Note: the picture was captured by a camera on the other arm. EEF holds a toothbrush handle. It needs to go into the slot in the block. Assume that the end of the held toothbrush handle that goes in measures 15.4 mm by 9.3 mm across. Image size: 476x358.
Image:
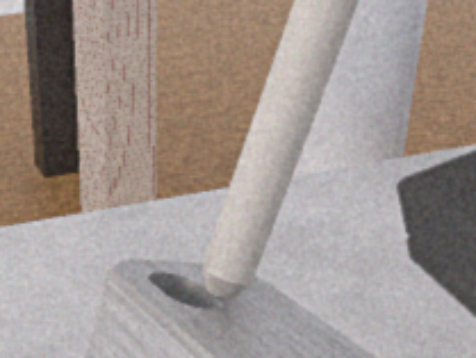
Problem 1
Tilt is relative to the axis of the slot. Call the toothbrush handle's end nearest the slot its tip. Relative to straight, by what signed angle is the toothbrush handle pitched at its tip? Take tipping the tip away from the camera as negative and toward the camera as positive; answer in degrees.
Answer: +3°

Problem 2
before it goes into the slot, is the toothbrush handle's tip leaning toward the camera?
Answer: yes

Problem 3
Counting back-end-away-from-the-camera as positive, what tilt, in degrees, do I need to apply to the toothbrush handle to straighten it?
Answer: -3 degrees

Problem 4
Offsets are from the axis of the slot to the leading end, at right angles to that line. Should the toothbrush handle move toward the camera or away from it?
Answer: toward

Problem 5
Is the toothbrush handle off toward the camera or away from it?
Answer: away

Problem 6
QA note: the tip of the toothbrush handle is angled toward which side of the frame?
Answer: Left

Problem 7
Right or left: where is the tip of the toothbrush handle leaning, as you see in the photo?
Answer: left

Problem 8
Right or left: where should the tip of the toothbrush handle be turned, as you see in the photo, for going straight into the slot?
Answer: right

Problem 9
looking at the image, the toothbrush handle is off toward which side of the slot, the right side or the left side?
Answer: the right side
